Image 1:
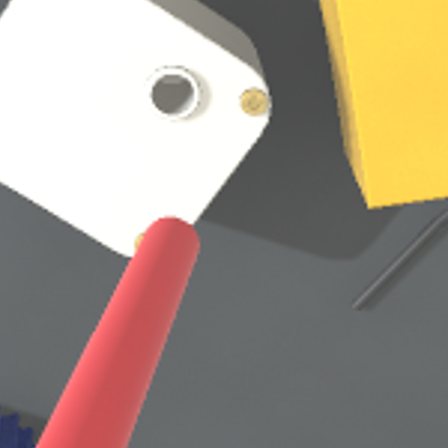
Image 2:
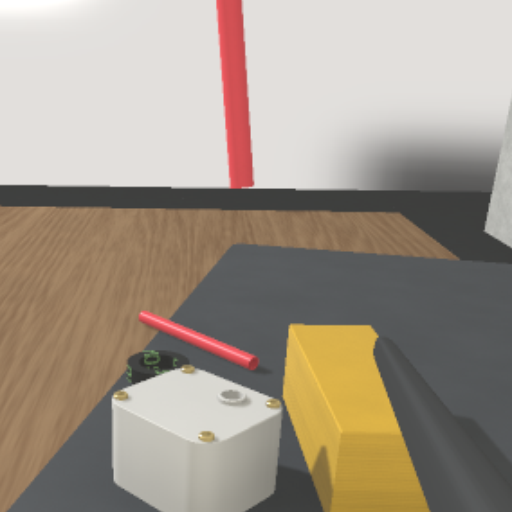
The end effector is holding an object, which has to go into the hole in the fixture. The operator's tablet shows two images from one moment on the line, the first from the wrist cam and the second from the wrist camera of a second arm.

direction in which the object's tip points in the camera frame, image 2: [0.12, 0.94, 0.33]
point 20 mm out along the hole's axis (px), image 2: (235, 347)
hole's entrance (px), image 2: (232, 394)
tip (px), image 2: (242, 187)
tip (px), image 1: (171, 243)
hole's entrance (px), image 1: (172, 94)
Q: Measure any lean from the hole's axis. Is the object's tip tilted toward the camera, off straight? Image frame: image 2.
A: Yes.
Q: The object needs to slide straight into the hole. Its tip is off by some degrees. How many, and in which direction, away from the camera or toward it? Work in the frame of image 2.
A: 4 degrees, toward the camera.
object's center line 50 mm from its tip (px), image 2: (230, 26)
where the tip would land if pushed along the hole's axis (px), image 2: (229, 395)
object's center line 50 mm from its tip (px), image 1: (109, 385)
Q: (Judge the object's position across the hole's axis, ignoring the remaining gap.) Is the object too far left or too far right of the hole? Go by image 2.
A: left
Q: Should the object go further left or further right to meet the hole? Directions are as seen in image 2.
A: right
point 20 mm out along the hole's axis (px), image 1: (174, 122)
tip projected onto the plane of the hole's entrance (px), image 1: (167, 97)
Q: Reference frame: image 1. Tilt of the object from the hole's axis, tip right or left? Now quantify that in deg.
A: right, 8 deg
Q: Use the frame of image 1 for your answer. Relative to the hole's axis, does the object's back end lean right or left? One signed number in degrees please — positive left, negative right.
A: 8
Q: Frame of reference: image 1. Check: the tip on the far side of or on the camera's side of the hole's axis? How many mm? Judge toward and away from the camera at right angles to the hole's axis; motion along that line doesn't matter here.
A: far side, 0.6 mm
